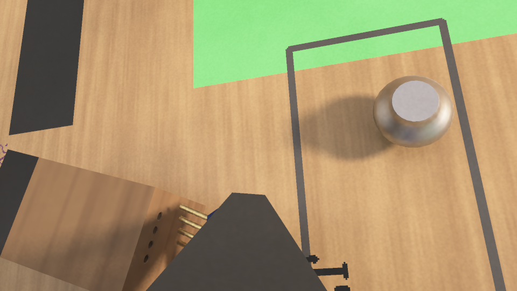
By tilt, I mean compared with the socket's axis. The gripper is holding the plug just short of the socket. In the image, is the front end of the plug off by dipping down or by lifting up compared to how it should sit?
up
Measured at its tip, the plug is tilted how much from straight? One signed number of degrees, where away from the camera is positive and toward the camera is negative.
+3.3°
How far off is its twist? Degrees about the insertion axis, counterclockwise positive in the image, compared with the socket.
+33.3
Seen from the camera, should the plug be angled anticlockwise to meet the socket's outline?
No
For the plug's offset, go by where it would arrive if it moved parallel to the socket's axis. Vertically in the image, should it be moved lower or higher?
Lower
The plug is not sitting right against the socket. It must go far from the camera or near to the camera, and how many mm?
Near to the camera, by 3.3 mm.
